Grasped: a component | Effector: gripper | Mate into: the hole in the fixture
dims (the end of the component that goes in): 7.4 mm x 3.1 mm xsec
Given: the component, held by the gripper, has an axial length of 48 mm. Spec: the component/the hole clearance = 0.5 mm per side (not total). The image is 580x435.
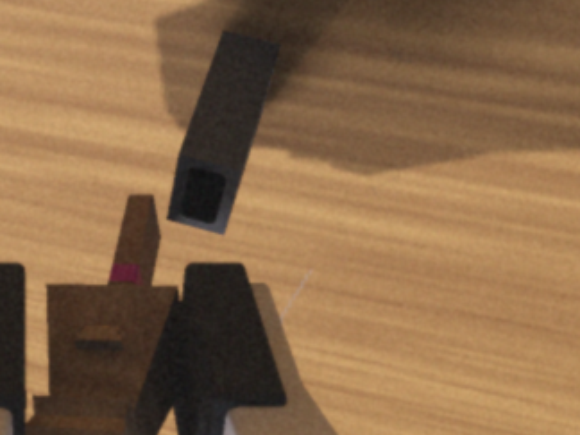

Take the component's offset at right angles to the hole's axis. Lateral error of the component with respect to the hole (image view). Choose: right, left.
Left
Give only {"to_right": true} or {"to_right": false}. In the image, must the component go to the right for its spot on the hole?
{"to_right": true}
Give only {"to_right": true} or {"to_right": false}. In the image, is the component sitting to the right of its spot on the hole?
{"to_right": false}
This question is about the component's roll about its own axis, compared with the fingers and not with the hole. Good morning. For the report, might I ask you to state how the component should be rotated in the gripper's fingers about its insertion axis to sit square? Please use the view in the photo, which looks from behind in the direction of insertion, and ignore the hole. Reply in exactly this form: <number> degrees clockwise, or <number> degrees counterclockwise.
13 degrees clockwise
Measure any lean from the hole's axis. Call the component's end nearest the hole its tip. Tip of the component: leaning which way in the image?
Left
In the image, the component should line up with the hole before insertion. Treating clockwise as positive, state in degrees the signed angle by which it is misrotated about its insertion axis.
-15°
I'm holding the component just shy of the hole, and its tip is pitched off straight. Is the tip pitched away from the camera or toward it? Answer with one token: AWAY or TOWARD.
AWAY
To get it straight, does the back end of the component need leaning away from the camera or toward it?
Away from the camera
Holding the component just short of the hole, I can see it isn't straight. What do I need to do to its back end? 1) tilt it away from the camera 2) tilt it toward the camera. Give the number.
1
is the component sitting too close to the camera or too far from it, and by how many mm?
too far from the camera, 5.9 mm
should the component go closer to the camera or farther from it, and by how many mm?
closer to the camera, 5.9 mm
